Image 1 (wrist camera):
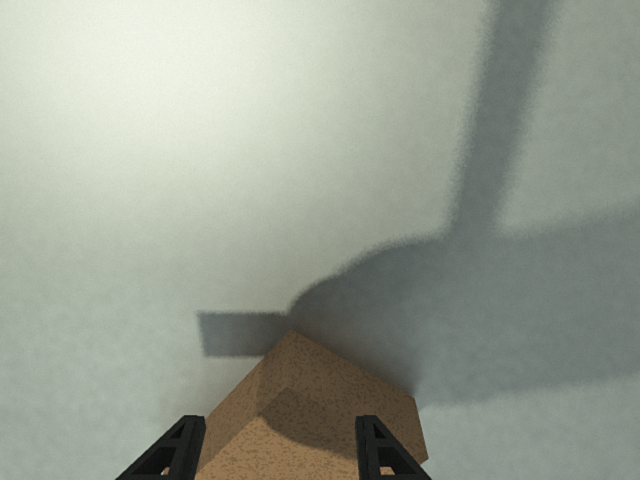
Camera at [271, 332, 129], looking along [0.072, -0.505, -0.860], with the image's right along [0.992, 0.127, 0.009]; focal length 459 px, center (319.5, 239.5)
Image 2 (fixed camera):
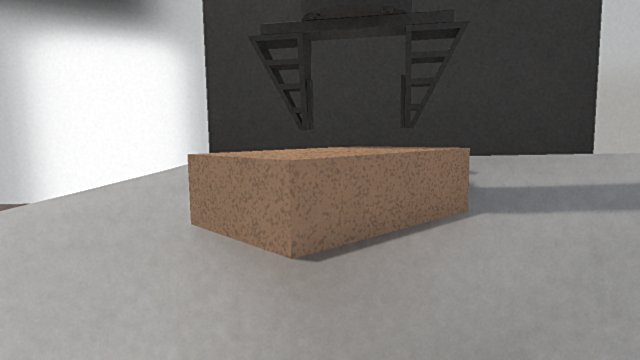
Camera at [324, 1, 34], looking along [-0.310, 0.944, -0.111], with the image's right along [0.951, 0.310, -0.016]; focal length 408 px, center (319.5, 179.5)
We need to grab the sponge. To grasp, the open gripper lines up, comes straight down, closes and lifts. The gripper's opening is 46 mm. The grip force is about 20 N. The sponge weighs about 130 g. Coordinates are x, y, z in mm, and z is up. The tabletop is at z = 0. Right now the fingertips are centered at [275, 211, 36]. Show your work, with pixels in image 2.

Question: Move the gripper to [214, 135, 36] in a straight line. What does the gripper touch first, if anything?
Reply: Path of the gripper's tip: [355, 129] to [158, 131]
Height above the table: 36 mm to 36 mm
Nothing is in the way.
Answer: Nothing
